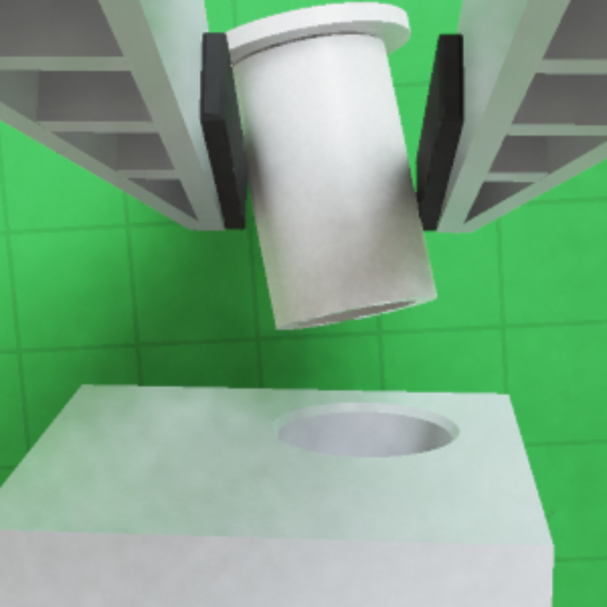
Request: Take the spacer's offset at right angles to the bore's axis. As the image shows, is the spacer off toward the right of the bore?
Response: No
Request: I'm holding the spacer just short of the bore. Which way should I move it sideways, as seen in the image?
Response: Right.
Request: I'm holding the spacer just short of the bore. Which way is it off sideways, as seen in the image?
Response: Left.
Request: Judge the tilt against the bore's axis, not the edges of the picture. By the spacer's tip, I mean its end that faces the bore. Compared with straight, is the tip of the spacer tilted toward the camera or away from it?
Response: The tip is tilted 16° toward the camera.
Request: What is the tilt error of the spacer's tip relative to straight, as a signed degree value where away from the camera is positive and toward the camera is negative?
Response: -16°
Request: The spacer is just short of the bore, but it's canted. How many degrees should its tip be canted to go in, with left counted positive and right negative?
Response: +12°
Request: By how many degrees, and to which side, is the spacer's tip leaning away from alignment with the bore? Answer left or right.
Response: 12 degrees, right
